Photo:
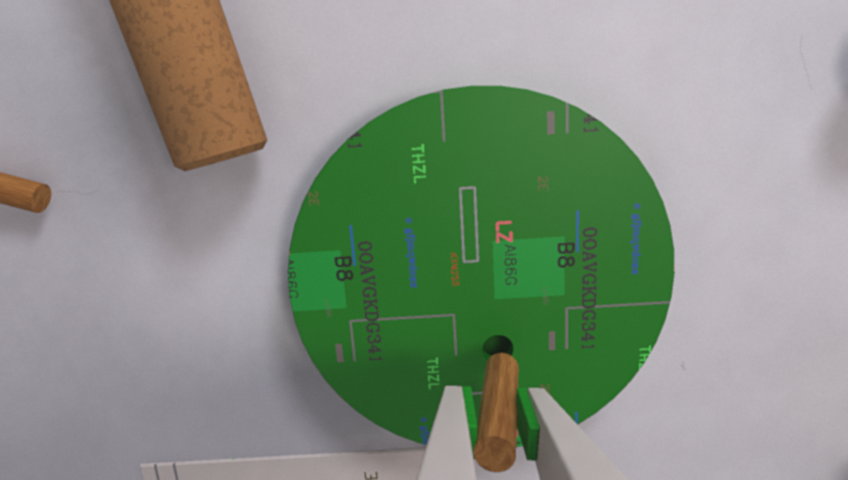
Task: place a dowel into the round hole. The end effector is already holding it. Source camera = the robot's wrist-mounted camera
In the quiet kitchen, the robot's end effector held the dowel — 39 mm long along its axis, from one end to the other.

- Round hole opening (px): [497, 349]
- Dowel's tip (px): [502, 367]
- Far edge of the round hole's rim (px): [501, 362]
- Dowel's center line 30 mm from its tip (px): [496, 430]
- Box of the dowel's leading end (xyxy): [486, 353, 518, 382]
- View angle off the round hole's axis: 27°
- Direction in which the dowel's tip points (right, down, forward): [0.18, -0.26, 0.95]
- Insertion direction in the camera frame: [0.01, -0.26, 0.97]
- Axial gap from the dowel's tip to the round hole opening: 9 mm
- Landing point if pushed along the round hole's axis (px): [497, 352]
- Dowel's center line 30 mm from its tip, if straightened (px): [519, 431]
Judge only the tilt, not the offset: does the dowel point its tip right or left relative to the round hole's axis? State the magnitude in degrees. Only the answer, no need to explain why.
Right, 9°
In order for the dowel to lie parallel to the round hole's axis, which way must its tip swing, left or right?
Left
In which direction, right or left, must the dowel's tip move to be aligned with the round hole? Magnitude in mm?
0 mm
